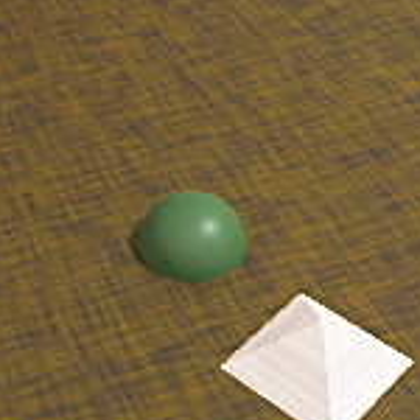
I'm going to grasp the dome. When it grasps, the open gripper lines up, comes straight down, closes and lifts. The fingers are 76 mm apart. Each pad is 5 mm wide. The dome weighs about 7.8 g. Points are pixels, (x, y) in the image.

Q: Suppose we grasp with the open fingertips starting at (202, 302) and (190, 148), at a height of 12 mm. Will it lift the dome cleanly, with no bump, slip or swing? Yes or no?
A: No
